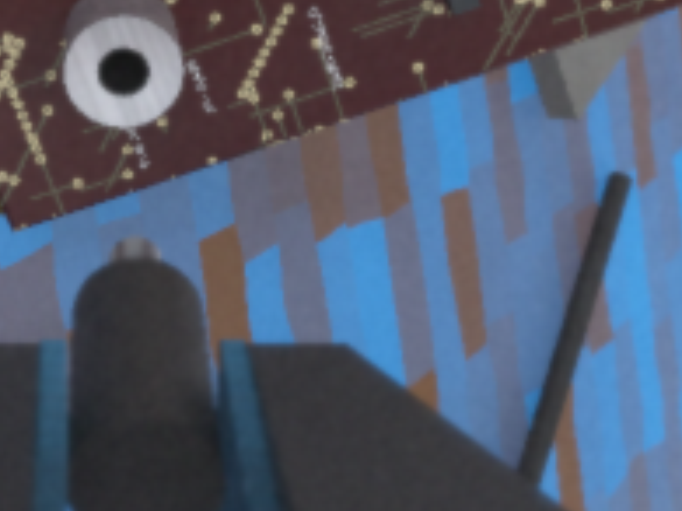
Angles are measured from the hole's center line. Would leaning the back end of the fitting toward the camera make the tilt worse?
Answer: Yes
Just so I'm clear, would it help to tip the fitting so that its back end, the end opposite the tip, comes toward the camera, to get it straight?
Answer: No
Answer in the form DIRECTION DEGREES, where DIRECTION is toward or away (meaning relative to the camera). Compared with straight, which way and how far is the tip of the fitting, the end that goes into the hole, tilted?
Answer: away 3
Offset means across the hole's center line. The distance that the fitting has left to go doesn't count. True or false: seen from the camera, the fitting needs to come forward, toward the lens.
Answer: True
